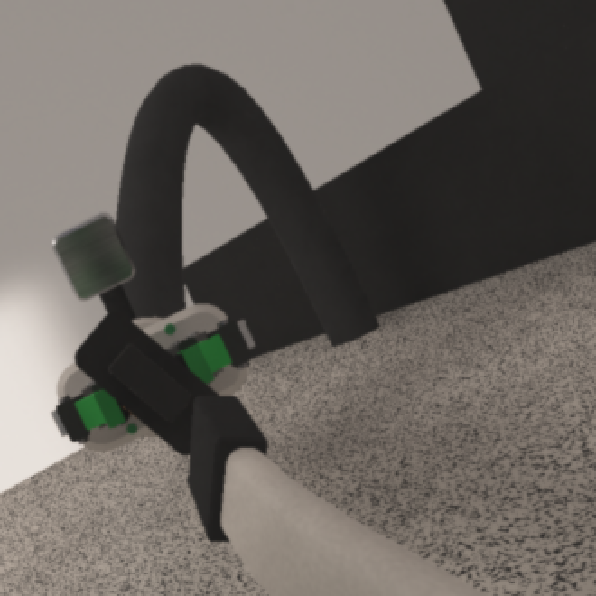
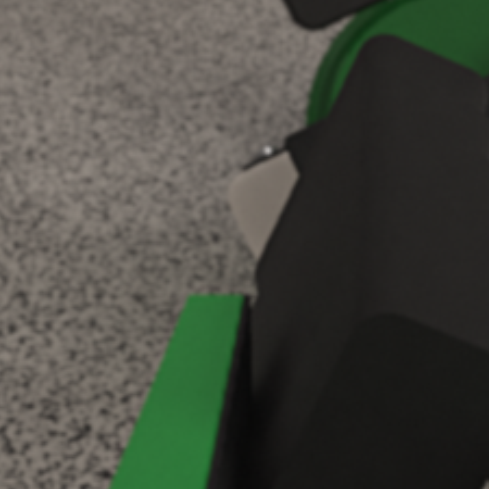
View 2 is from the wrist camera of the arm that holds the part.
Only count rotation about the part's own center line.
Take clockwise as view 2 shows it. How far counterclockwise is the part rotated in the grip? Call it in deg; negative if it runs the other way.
-24
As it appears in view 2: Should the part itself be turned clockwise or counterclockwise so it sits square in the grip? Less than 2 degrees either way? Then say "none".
Counterclockwise
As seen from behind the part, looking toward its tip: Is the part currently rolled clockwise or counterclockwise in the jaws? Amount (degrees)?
24 degrees clockwise
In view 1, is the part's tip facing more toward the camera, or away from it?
Toward
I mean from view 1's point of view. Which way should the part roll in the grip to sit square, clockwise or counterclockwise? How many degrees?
24 degrees clockwise
